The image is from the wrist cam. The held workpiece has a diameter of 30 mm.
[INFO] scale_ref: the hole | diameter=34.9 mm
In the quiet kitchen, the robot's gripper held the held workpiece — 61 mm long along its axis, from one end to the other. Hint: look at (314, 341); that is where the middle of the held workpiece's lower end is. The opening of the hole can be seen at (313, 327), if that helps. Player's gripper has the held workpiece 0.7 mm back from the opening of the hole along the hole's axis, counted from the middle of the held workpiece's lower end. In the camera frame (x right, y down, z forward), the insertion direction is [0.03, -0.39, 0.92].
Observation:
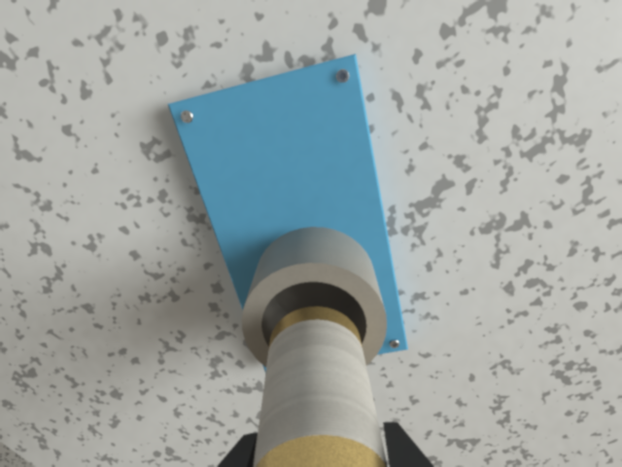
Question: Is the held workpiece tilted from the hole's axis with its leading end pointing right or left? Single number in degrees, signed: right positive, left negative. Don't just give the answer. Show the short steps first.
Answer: Leading end at (314, 341)
30 mm back along its center line: (317, 414)
If it were straight, that would be at (313, 415)
The difference has a component of 4.3 px right
At about 3.8 px/mm, that's 4.3 / 3.8 = 1.1 mm
Its rear end leans asin(1.1 / 30) = 2° that way, so its leading end points left
Final answer: -2

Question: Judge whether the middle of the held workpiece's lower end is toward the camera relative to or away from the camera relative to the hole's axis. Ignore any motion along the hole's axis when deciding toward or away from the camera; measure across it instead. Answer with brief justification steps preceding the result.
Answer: Leading end at (314, 341), hole at (313, 327)
Gap along the axis ≈ 0.7 mm
Pushed straight in, it lands at (315, 340)
Its miss has a component of 12.5 px away from the camera
Scale that way ≈ 2.46 px/mm
Offset = 12.5 / 2.46 = 5.1 mm
Final answer: Away

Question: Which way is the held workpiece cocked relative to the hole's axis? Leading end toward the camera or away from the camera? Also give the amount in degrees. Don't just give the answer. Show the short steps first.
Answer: Leading end at (314, 341)
30 mm back along its center line: (317, 414)
If it were straight, that would be at (313, 415)
The difference has a component of 0.9 px toward the camera
At about 2.82 px/mm, that's 0.9 / 2.82 = 0.3 mm
Its rear end leans asin(0.3 / 30) = 1° that way, so its leading end points away from the camera
Final answer: Away, 1°

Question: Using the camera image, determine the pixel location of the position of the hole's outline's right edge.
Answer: (366, 329)

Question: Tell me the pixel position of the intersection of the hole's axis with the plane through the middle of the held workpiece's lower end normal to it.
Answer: (313, 328)
